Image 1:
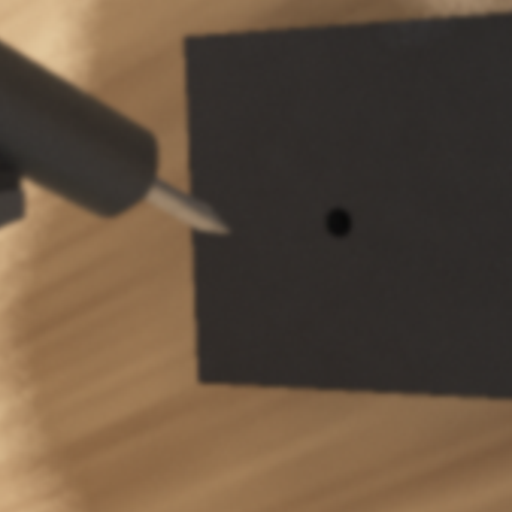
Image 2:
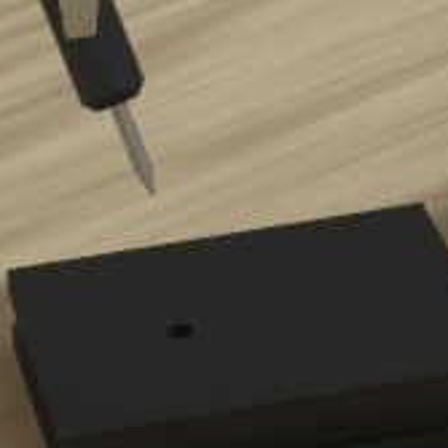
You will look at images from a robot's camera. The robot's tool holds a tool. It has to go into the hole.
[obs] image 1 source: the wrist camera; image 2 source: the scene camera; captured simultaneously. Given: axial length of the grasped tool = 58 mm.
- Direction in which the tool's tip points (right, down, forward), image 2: [0.37, 0.92, 0.07]
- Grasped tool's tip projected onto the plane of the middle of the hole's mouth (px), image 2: [162, 329]
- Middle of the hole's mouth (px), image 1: [338, 222]
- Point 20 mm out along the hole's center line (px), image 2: [174, 229]
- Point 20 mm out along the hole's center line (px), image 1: [271, 238]
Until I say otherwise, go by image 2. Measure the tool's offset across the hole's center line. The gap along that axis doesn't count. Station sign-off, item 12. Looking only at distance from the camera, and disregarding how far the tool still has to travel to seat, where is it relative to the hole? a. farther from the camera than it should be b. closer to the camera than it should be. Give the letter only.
a
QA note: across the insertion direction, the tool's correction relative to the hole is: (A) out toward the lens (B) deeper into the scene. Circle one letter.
A
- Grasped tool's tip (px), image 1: [228, 232]
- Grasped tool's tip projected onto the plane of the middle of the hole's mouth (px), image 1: [321, 212]
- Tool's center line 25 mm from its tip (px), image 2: [97, 54]
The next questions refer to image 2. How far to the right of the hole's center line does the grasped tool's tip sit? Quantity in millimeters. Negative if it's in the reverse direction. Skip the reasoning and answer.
-2.9
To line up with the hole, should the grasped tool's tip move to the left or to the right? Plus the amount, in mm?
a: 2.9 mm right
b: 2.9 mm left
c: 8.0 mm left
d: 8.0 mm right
a
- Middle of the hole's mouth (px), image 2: [180, 331]
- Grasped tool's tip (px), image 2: [154, 196]
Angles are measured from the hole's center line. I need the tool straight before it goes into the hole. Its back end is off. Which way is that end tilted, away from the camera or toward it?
Away from the camera.
